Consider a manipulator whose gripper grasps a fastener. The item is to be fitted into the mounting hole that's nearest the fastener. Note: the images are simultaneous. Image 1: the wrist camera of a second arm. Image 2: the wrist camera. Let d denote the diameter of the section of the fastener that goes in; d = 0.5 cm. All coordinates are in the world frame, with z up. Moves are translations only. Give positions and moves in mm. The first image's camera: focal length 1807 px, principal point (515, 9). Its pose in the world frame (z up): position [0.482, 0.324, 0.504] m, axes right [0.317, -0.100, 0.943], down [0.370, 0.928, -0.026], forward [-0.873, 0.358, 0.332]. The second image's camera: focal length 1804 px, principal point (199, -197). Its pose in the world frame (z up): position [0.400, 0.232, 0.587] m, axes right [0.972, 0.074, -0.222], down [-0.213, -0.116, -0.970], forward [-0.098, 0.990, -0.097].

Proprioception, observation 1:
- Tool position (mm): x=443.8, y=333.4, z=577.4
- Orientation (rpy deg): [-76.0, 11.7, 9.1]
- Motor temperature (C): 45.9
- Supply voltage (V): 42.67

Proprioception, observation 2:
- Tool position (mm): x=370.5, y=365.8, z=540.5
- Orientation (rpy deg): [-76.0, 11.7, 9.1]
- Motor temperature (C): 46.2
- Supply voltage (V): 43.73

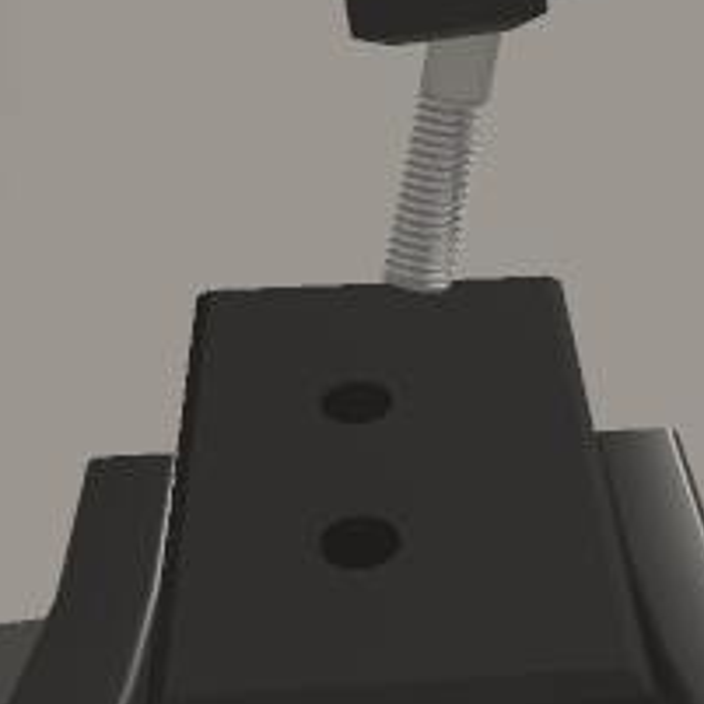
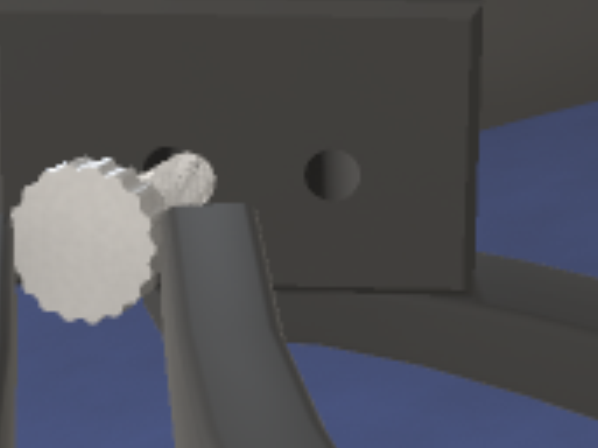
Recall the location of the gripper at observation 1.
x=443.8, y=333.4, z=577.4
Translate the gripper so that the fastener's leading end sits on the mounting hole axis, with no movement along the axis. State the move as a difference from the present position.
x=-3.5, y=0.4, z=-3.7
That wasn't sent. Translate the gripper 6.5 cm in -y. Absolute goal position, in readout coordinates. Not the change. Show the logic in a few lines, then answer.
Now at x=370.5, y=365.8, z=540.5
Move by x=0.0, y=-65.0, z=0.0
x: 370.5 + 0.0 = 370.5
y: 365.8 - 65.0 = 300.8
z: 540.5 + 0.0 = 540.5
Answer: x=370.5, y=300.8, z=540.5
